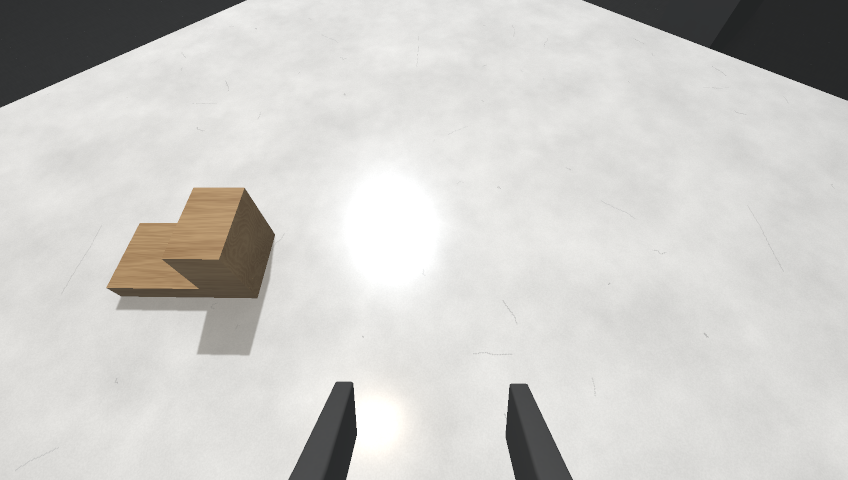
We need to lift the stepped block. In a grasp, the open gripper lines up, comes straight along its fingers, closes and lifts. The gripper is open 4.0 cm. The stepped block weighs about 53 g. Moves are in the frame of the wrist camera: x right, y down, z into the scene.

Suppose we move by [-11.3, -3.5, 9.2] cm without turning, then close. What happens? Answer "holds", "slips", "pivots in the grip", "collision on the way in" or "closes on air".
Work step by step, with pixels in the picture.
Open fingertips: [167, 258] and [245, 258]
Their height above the table: 3.8 cm
Way in: clear.
The fingers overlap it by 1.0 cm from their tips.
Width at the pads: 2.7 cm
Once gripped, the pads press on it head-on.
Weight: about 53 g
Center of mass: [208, 249]
The pads can hold that.
Answer: holds

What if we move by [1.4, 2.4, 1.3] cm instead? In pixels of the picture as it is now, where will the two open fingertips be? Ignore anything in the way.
[409, 468] and [544, 470]

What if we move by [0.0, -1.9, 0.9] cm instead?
[362, 327] and [501, 328]
